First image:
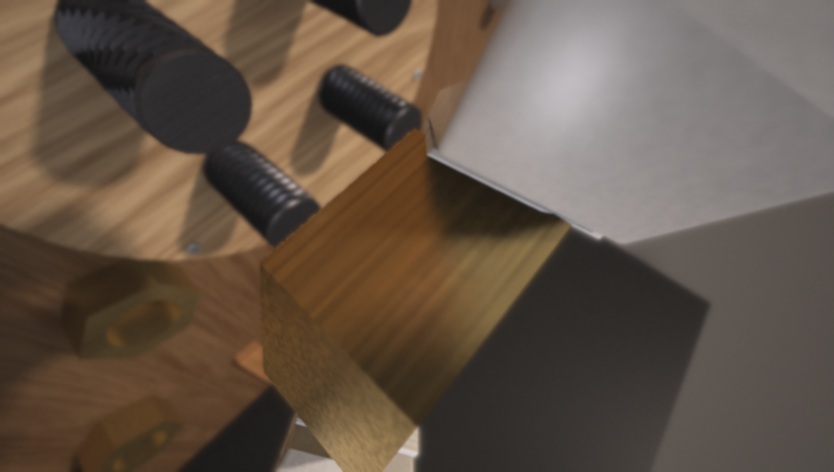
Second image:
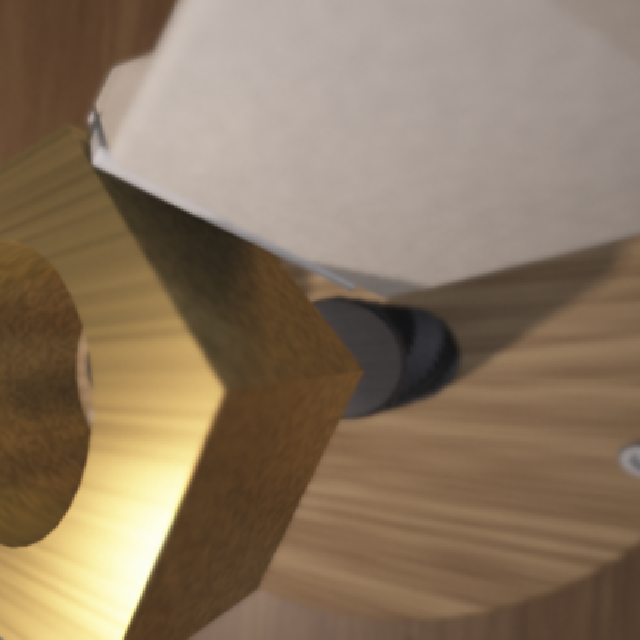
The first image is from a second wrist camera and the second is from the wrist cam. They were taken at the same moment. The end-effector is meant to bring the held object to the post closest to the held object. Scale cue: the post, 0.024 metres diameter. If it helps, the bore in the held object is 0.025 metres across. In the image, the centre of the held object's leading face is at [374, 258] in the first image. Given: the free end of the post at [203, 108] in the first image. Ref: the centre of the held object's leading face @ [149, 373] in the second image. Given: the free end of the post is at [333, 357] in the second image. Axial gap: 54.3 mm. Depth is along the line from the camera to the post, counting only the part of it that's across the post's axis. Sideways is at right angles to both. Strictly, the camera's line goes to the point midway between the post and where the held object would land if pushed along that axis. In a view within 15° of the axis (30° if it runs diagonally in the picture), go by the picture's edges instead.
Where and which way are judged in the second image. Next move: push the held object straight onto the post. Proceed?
Yes. It's lined up and straight, so guide it straight on.
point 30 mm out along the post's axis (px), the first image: [285, 179]
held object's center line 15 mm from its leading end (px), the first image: [447, 320]
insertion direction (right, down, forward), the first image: [-0.74, -0.58, 0.34]
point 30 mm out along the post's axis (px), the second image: [254, 363]
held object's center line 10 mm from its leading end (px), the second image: [83, 378]
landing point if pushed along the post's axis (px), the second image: [335, 358]
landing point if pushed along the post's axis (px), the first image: [201, 108]
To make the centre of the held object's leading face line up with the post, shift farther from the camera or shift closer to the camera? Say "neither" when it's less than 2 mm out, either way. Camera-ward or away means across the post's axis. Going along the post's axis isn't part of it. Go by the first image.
neither
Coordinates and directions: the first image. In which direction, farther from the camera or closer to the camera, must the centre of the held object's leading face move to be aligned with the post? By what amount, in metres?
0.0002 m farther
